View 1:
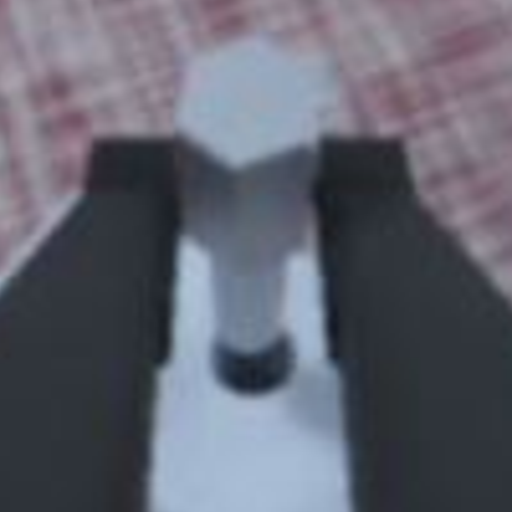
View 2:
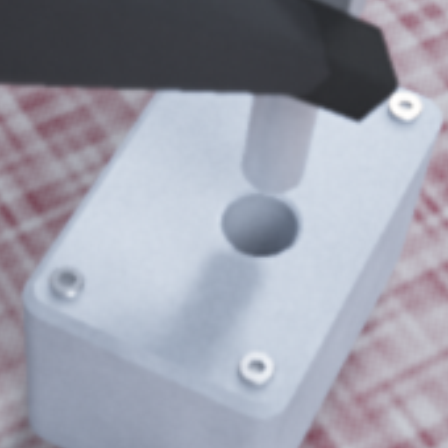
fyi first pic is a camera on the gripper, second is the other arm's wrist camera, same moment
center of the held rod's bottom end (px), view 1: (248, 318)
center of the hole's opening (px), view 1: (252, 355)
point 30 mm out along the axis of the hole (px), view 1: (241, 263)
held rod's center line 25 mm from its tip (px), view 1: (248, 233)
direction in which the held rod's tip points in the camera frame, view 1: [0.00, 0.58, 0.82]
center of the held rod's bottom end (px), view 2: (273, 167)
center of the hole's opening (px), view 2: (260, 222)
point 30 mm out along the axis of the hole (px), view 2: (285, 73)
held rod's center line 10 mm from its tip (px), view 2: (282, 119)
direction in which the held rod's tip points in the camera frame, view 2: [-0.04, 0.46, 0.89]
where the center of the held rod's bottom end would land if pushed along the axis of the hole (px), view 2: (263, 221)
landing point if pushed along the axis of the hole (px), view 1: (252, 351)
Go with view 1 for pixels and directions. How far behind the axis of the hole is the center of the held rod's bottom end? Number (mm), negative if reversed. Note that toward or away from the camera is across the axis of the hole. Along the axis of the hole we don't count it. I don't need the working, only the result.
0.5
